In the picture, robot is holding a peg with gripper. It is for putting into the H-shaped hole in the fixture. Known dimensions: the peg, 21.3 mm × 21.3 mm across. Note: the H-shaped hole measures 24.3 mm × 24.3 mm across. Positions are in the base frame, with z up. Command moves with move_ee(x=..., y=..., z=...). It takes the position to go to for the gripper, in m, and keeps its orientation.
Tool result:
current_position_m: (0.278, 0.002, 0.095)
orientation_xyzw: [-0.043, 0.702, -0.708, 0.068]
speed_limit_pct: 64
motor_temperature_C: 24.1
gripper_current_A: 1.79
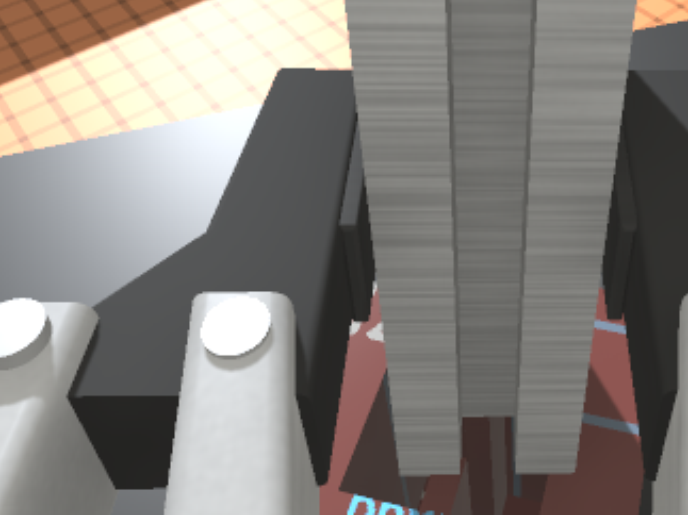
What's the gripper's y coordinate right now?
0.002
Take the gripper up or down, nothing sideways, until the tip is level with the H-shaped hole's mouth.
move_ee(x=0.278, y=0.002, z=0.094)
